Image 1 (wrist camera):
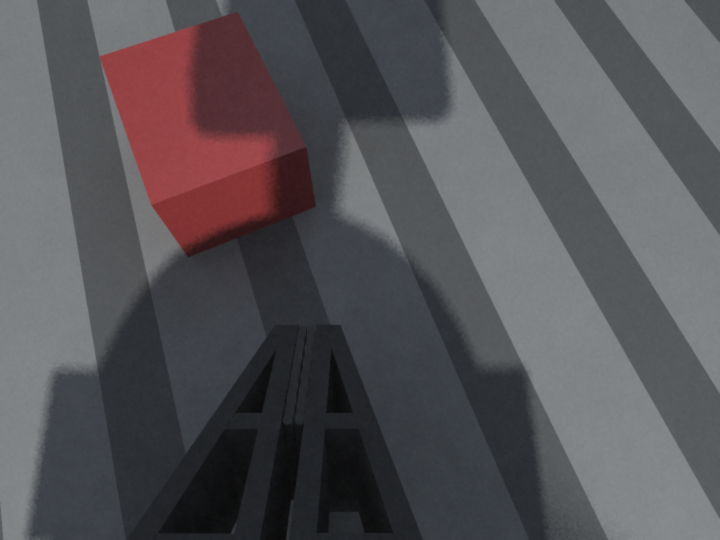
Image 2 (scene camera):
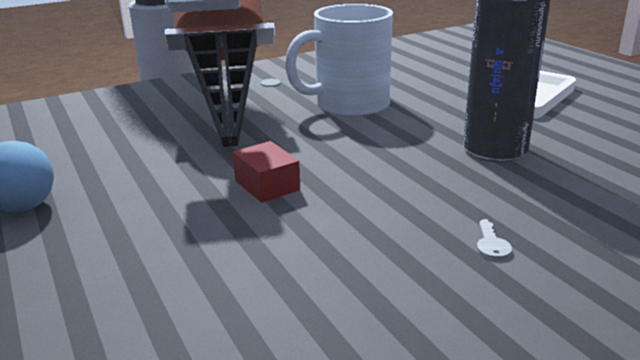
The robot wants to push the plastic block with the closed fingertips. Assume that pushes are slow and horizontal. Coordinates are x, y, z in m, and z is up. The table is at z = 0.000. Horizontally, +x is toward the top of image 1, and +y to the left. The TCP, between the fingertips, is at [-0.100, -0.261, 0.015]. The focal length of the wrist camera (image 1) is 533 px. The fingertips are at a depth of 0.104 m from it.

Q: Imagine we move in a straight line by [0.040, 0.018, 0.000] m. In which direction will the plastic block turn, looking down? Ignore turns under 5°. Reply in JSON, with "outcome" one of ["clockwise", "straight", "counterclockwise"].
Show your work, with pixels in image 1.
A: The push goes from [310, 361] to [234, 185].
In image 1, it goes mostly up.
The center of mass is at [212, 135]. Projected to the push's height, it's at [210, 129].
The push's line passes through the center of mass.
Pushing up, through the center of mass, slides it with almost no turn.
Answer: {"outcome": "straight"}

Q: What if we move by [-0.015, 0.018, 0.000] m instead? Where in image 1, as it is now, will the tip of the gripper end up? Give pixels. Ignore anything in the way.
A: [210, 441]

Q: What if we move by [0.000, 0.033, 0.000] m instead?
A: [140, 361]
